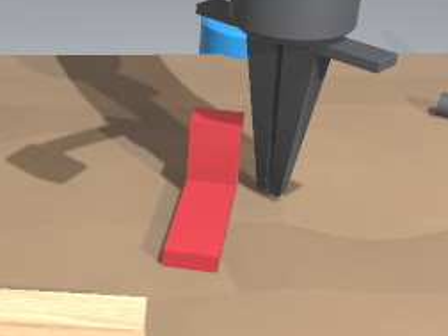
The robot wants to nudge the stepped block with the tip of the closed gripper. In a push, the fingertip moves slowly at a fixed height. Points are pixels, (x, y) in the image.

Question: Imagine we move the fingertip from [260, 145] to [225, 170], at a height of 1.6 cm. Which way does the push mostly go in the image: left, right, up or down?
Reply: left

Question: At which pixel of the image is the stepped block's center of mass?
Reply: [208, 183]

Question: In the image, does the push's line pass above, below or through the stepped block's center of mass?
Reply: Through it

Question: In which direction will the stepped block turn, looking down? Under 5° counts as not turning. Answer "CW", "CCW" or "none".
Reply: none
